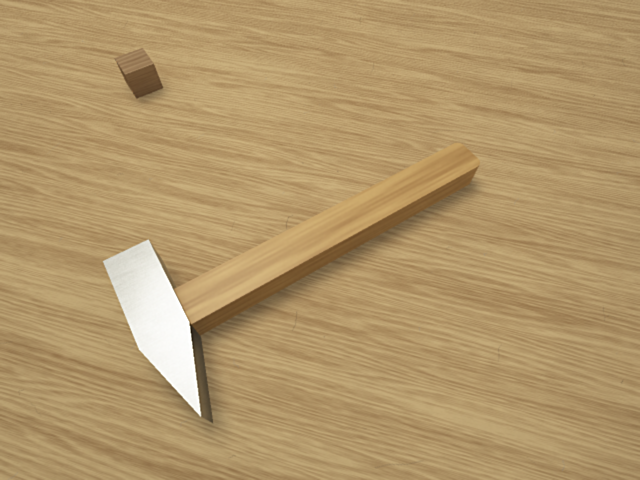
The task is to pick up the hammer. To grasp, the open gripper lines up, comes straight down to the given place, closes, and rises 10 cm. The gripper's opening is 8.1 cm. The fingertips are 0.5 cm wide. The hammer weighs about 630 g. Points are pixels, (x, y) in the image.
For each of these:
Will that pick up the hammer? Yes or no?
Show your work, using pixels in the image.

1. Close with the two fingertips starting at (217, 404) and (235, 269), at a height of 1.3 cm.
Way in: a finger hits the hammer at (236, 261).
Answer: No
